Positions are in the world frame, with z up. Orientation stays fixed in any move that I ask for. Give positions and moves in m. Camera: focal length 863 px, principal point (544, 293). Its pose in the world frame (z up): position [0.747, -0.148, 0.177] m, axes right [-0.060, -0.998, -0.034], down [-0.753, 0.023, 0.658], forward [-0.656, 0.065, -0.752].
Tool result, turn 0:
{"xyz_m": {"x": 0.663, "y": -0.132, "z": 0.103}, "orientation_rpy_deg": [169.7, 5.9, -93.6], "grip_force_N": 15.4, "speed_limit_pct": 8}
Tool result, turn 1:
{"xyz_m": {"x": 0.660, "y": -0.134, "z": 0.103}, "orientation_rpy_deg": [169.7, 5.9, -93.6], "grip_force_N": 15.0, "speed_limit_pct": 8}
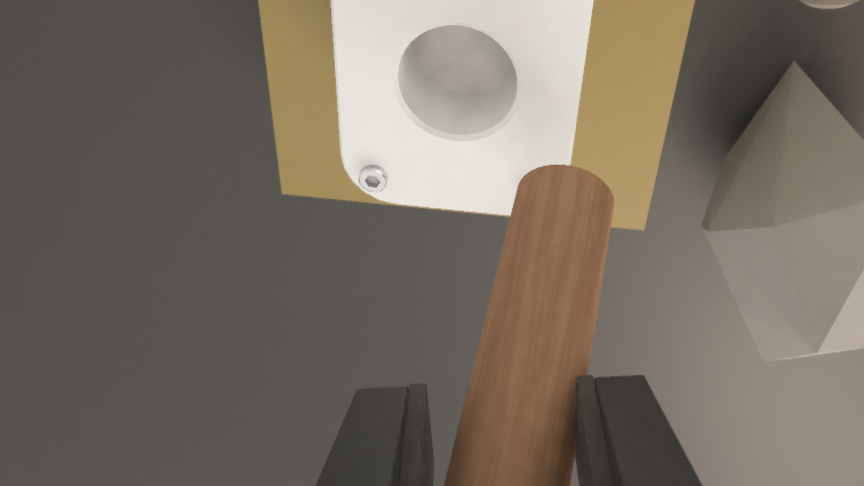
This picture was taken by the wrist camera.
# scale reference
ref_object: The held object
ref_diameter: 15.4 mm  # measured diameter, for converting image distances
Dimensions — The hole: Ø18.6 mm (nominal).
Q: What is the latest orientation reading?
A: [169.7, 5.9, -93.6]

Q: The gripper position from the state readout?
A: {"x": 0.660, "y": -0.134, "z": 0.103}

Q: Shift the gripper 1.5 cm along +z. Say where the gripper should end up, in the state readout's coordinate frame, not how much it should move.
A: {"x": 0.660, "y": -0.134, "z": 0.118}

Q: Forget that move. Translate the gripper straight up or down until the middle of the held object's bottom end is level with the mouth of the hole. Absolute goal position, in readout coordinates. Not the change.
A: {"x": 0.660, "y": -0.134, "z": 0.093}

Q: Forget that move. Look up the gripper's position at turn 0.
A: {"x": 0.663, "y": -0.132, "z": 0.103}
